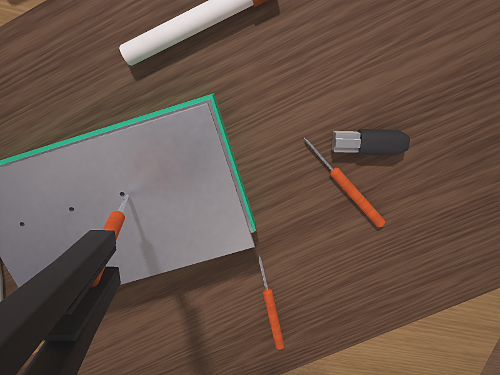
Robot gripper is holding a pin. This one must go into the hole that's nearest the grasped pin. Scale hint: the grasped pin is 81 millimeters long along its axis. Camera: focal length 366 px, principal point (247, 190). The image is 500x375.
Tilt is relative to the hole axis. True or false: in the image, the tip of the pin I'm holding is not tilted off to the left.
False

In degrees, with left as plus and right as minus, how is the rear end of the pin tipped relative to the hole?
-7°

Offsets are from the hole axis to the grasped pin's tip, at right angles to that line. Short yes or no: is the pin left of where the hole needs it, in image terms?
No

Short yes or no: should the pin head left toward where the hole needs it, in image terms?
Yes
